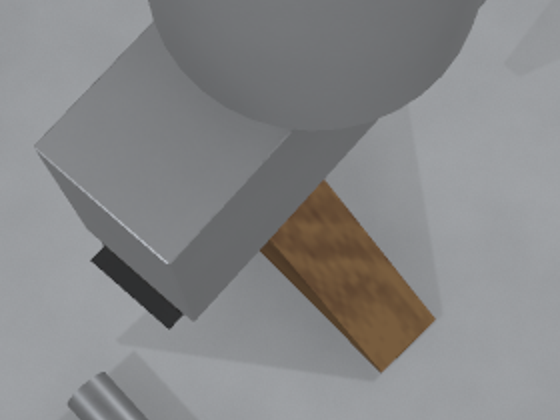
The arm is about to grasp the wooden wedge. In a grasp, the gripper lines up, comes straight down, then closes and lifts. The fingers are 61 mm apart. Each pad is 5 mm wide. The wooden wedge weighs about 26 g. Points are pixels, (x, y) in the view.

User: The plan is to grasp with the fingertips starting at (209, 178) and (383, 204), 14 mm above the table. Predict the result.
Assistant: It slips out as the fingers close.
